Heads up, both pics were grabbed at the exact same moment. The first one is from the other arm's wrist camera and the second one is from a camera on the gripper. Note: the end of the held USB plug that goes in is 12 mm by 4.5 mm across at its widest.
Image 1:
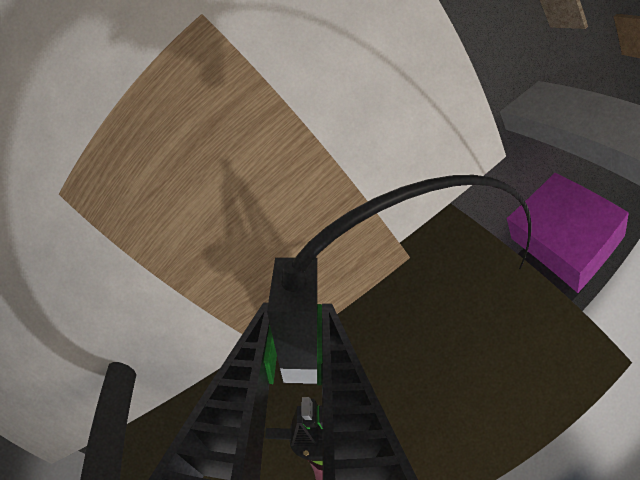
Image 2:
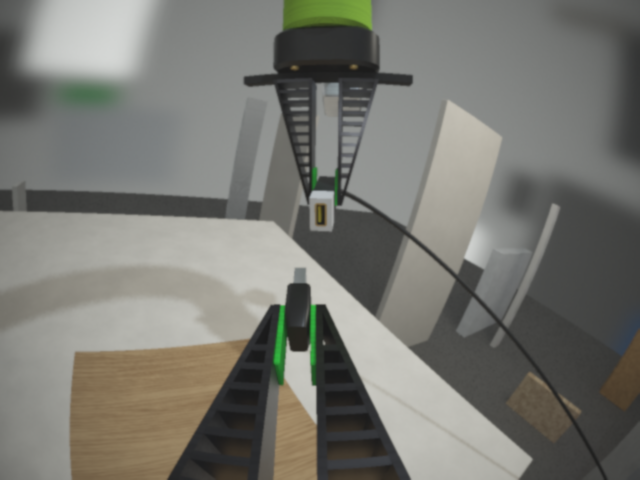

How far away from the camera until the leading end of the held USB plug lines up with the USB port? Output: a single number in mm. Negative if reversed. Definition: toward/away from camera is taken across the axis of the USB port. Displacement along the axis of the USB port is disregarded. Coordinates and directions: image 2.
-1
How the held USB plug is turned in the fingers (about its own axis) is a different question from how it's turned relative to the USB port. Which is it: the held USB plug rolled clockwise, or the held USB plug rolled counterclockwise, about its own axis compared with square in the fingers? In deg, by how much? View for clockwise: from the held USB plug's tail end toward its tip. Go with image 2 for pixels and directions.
0 degrees
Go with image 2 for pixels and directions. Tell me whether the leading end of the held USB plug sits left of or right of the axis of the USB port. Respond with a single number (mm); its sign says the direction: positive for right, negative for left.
0
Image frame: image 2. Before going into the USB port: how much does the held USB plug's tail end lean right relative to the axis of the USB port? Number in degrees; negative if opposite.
8
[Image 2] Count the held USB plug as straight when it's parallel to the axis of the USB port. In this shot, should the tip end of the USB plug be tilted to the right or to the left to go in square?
It should be tilted to the right.
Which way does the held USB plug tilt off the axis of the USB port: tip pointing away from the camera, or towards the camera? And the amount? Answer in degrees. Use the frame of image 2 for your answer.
1 degree towards
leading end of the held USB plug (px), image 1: (305, 406)
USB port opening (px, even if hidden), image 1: (301, 360)
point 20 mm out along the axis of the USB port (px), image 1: (303, 379)
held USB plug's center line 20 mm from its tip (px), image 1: (310, 413)
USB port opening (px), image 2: (320, 214)
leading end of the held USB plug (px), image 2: (301, 279)
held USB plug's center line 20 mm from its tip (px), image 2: (299, 316)
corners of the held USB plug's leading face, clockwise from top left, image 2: (294, 267), (306, 266), (307, 291), (296, 291)
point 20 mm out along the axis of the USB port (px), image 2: (316, 230)
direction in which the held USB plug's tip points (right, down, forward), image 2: [-0.01, -0.51, 0.86]
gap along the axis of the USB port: 63 mm
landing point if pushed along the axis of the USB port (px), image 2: (320, 215)
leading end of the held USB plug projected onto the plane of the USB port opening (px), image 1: (300, 358)
